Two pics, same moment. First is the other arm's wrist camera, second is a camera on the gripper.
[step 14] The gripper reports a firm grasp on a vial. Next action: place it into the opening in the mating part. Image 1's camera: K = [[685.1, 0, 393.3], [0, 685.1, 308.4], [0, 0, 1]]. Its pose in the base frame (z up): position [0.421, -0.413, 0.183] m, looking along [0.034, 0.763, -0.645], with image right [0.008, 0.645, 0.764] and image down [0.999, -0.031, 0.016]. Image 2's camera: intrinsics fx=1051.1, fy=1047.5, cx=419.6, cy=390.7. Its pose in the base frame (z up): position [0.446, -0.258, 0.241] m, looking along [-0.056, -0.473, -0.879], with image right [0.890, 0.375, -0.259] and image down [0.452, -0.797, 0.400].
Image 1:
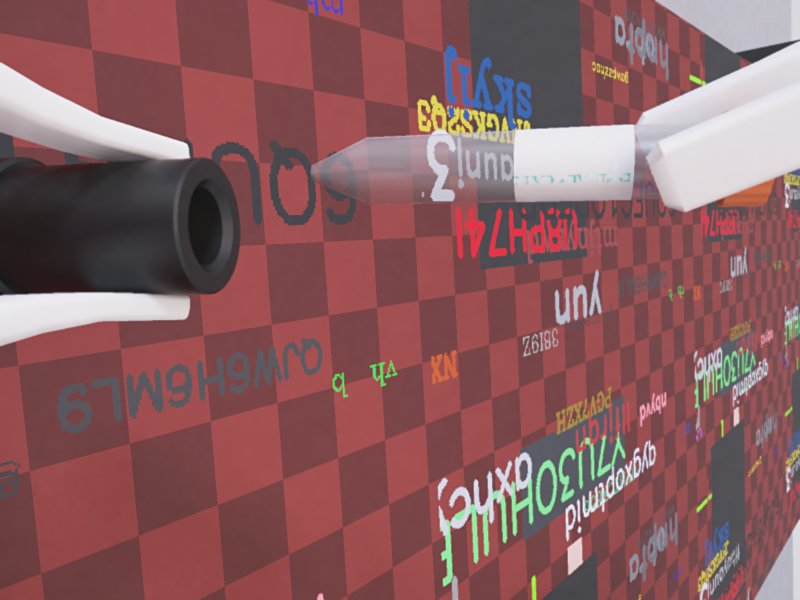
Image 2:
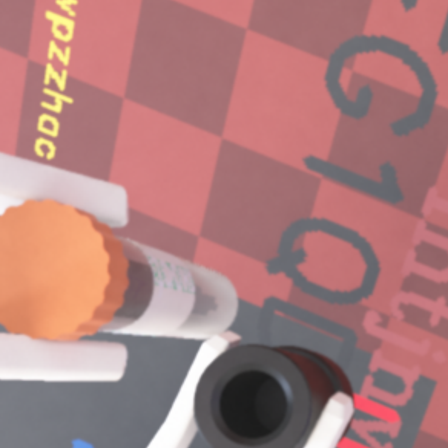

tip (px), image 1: (313, 173)
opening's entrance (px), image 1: (211, 226)
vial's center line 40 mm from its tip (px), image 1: (569, 164)
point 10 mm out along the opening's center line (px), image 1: (275, 224)
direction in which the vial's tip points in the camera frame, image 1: [-0.97, -0.02, 0.26]
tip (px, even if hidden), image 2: (218, 306)
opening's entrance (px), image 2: (251, 404)
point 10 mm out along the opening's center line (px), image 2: (237, 404)
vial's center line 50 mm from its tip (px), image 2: (102, 282)
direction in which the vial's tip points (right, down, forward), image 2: [0.06, -0.03, 1.00]
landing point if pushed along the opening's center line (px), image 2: (235, 313)
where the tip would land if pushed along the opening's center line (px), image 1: (246, 176)
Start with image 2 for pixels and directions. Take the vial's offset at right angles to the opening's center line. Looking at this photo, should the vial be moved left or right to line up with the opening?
It should be moved right.
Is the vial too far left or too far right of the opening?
left
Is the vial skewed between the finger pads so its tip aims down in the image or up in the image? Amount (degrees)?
up, 2 degrees
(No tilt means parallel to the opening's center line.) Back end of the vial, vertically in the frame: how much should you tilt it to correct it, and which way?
2°, up
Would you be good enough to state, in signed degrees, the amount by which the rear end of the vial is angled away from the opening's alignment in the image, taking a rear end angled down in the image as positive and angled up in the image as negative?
+2°
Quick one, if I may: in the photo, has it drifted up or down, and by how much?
Up, 15.2 mm
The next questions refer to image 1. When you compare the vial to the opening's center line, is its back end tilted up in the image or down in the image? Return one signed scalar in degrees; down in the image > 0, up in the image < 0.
+1
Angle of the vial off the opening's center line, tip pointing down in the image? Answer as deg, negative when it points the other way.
-1
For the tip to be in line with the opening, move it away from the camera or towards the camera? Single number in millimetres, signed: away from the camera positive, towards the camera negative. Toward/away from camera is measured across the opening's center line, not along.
-13.5
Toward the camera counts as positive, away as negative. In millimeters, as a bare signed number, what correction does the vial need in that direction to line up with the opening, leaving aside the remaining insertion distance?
13.5
